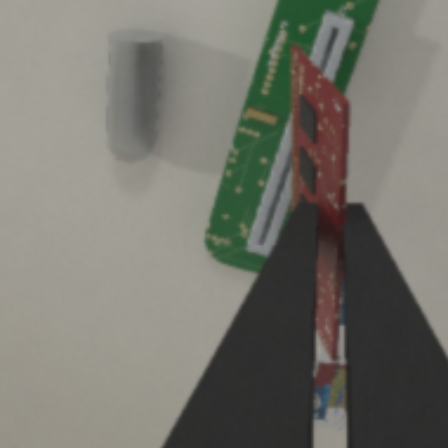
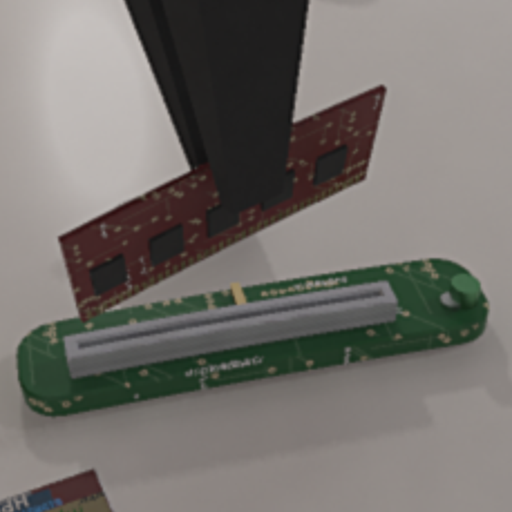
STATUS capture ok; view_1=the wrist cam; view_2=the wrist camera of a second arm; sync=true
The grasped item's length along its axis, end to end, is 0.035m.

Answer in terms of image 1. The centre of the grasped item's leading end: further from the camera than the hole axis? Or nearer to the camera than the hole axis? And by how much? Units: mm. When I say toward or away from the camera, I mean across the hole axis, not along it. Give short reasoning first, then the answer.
Image 1: leading end at [293, 177], hole at [295, 145]
Image 2: leading end at [228, 244], hole at [232, 316]
Let g be the gap along the axis, d the offset away from image 1's camera, and s the offset to the right in image 1
s ≈ 0.1 mm
In image 1 it looks 8.7 mm out along the axis: 0.38 g + 0.93 d = 8.7
In image 2 it looks 16.8 mm out along the axis: 0.74 g - 0.28 d - 0.61 s = 16.8
Solving: g = 22.8 mm, d = 0.0 mm
So: 0.0 mm

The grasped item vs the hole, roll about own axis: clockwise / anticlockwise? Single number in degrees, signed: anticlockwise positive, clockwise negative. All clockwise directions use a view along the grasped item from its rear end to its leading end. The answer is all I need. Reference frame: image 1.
+19

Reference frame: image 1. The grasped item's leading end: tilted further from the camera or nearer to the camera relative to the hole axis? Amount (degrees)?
nearer, 6°

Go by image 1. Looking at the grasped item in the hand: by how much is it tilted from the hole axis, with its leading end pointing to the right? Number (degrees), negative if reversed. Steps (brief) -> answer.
Leading end at [293, 177]
30 mm back along its center line: [333, 243]
If it were straight, that would be at [290, 233]
The difference has a component of 44.1 px to the right
At about 4.34 px/mm, that's 44.1 / 4.34 = 10.2 mm
Its rear end leans asin(10.2 / 30) = 20° that way, so its leading end points to the left
So: -20

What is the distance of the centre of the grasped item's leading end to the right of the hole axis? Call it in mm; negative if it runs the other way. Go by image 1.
+0.1
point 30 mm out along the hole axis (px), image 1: [292, 188]
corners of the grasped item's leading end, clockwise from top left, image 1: [290, 51], [296, 51], [297, 276], [292, 277]
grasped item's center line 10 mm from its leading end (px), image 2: [228, 220]
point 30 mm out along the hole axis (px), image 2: [226, 219]
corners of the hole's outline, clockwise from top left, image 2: [82, 340], [374, 290], [376, 295], [83, 346]
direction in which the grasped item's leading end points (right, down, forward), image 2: [0.00, 0.28, 0.96]
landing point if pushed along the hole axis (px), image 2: [232, 316]
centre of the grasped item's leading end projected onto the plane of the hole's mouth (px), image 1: [296, 146]

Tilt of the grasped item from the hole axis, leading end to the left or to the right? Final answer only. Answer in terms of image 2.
left

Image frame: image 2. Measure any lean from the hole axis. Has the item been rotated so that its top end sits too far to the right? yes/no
yes
